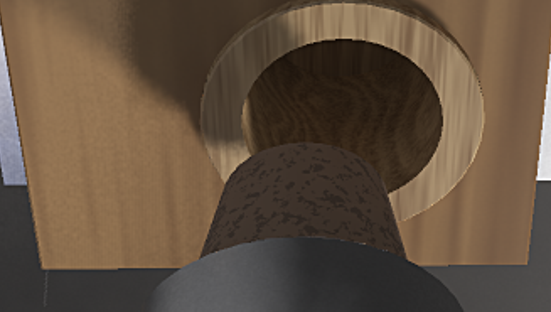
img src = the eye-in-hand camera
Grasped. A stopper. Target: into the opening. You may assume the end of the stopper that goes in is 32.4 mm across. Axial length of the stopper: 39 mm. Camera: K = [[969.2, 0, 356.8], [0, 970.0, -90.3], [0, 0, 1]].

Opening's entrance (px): (342, 124)
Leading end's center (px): (305, 203)
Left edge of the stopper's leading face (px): (222, 203)
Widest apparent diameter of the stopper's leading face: 165 px
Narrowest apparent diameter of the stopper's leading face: 115 px
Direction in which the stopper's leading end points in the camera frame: [-0.03, -0.52, 0.85]
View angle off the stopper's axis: 48°
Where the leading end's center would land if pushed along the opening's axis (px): (306, 157)
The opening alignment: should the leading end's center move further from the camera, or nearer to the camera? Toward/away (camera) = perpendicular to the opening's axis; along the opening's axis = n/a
Nearer
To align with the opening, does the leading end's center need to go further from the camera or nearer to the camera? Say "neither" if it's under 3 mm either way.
Nearer
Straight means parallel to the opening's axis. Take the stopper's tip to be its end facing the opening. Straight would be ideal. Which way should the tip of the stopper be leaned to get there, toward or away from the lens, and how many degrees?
Away from the lens, 7°
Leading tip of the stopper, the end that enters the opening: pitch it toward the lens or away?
Away
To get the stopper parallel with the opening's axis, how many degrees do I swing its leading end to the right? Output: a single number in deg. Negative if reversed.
0
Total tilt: 7°
